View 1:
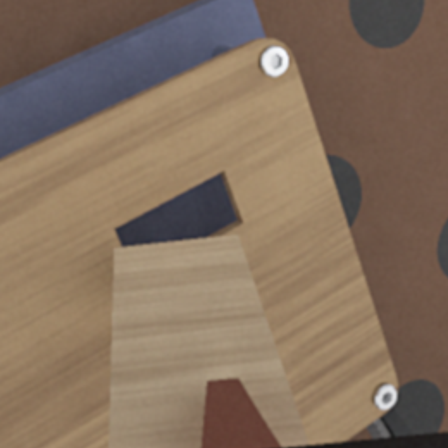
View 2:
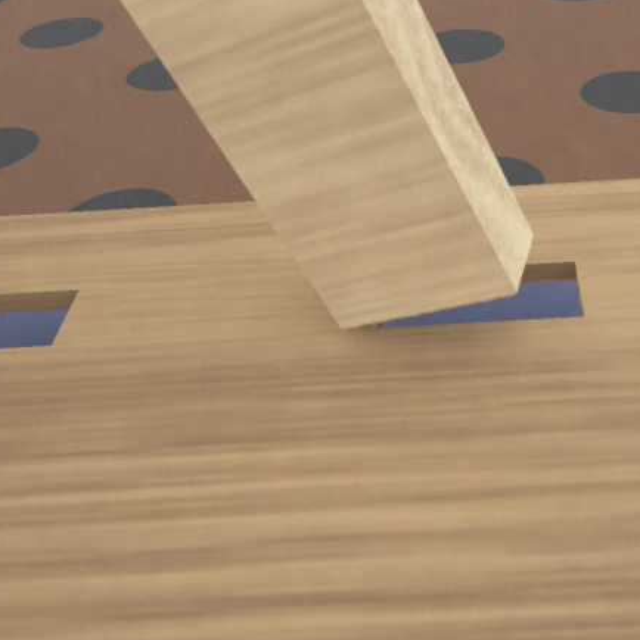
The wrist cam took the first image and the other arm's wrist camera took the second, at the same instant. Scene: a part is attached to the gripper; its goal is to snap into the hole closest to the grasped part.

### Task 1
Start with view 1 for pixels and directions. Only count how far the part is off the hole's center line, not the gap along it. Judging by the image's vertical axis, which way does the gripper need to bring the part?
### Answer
Up
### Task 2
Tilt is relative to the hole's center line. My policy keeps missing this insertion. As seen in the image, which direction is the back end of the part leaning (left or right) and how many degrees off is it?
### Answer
Left, 19.4 degrees
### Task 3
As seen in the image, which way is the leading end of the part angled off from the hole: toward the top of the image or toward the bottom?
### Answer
top
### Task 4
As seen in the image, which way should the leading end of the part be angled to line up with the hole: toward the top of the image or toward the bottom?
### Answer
bottom
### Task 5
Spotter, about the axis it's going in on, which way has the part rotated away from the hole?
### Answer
Clockwise
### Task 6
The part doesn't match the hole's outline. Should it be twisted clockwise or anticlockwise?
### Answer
anticlockwise
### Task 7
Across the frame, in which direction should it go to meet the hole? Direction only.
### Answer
right
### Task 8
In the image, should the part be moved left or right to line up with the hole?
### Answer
Right
